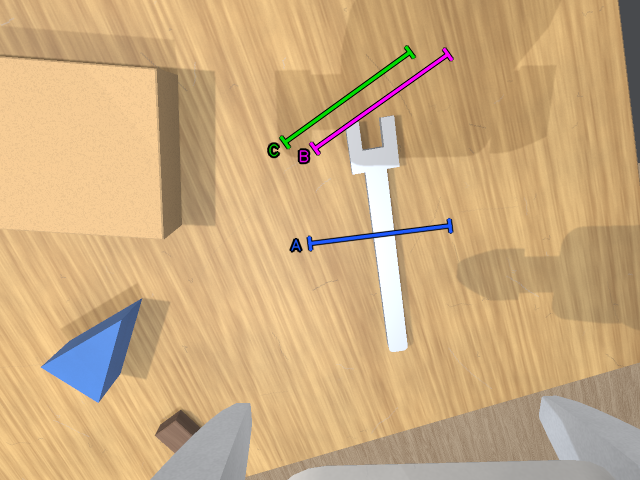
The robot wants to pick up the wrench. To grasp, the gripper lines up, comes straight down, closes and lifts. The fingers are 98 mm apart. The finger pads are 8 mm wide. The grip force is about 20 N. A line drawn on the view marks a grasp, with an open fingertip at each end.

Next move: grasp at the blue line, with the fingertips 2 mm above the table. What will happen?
It's held firmly, and lifts cleanly.

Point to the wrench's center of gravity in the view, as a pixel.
[383, 233]
